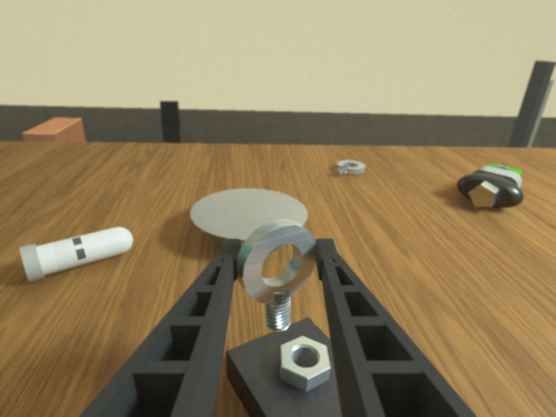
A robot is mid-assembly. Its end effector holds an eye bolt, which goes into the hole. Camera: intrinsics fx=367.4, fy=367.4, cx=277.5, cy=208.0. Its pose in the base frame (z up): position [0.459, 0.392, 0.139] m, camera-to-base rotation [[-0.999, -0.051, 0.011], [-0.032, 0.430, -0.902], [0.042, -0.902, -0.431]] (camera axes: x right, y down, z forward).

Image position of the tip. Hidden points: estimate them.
(277, 323)

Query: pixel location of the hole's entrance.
(304, 355)

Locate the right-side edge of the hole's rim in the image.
(317, 356)

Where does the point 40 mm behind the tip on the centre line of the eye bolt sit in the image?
(277, 233)

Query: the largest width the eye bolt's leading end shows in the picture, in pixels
24 px

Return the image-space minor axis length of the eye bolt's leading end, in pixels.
17 px

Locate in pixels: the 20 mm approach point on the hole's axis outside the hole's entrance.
(308, 317)

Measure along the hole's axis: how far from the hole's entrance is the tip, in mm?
12.8 mm

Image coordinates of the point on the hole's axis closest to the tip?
(307, 331)

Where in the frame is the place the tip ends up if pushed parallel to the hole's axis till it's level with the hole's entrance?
(276, 347)

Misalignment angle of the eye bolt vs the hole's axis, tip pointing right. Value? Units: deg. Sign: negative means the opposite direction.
3

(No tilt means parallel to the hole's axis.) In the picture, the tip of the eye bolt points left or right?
right

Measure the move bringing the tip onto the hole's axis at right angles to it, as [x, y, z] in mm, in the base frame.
[-11.5, 3.3, 0.0]

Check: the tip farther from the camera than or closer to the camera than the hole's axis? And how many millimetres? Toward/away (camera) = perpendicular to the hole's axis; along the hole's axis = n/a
Farther, 2.7 mm

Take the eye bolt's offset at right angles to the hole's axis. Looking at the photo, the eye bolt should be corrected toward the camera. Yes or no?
Yes

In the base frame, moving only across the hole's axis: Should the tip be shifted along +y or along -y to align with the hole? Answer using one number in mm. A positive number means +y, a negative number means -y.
3.3

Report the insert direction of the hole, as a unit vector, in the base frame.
[0.00, 0.00, -1.00]

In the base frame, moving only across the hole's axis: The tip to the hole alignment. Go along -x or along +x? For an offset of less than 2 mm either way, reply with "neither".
-x

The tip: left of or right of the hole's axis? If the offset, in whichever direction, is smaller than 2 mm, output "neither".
Left

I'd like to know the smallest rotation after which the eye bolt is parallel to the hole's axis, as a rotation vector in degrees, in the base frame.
[-2, -2, 0]

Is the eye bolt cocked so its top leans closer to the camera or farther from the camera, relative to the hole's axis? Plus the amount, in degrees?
Farther, 1 degree

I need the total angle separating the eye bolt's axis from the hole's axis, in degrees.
3 degrees
